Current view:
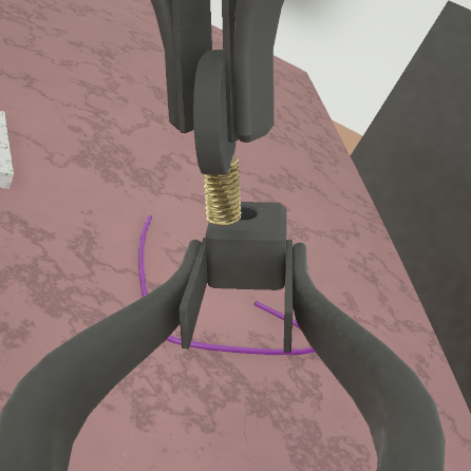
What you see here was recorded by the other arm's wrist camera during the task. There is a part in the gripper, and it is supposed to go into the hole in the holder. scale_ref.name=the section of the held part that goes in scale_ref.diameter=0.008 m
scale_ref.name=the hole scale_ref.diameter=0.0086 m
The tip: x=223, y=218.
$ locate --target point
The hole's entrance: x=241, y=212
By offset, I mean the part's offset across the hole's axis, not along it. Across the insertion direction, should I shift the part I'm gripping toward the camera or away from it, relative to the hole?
I should shift it away from the camera.

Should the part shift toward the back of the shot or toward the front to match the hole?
Toward the back

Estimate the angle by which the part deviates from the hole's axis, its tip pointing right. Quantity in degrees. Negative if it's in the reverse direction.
+2

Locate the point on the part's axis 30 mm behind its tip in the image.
x=217, y=87

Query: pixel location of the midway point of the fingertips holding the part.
x=220, y=131

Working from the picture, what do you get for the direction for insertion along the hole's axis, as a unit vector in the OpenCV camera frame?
[-0.02, 0.89, 0.46]

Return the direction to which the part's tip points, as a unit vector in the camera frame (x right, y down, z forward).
[0.01, 0.89, 0.45]

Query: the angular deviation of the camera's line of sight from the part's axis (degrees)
65°

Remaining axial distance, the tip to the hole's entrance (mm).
10.4 mm

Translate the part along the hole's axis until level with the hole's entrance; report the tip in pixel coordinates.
x=224, y=258

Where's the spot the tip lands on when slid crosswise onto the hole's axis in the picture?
x=241, y=177

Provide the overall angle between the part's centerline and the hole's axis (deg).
2°
